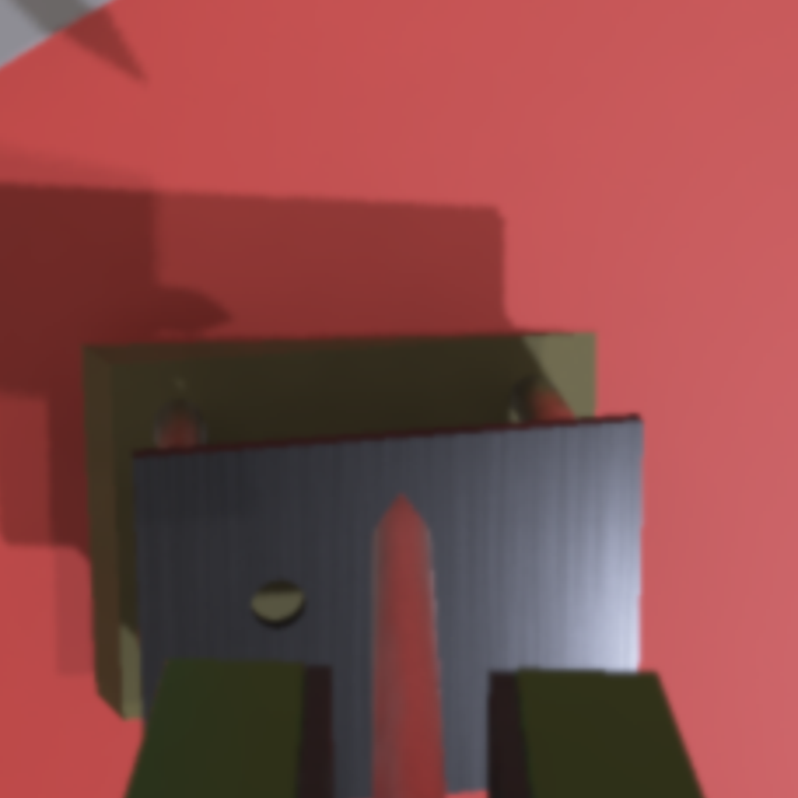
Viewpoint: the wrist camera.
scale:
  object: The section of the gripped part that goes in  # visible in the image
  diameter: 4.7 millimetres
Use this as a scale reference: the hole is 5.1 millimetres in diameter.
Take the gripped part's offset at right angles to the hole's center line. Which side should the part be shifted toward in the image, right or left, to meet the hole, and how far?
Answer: Left, 13 mm

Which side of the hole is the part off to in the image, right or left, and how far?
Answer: Right, 13 mm

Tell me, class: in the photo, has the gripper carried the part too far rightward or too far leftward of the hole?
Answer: It has carried it too far rightward.

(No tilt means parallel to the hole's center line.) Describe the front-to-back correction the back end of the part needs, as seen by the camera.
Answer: Leaning away from the camera

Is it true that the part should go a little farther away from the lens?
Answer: Yes

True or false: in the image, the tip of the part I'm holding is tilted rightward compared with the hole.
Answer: True

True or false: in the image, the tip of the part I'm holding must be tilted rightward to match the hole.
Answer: False
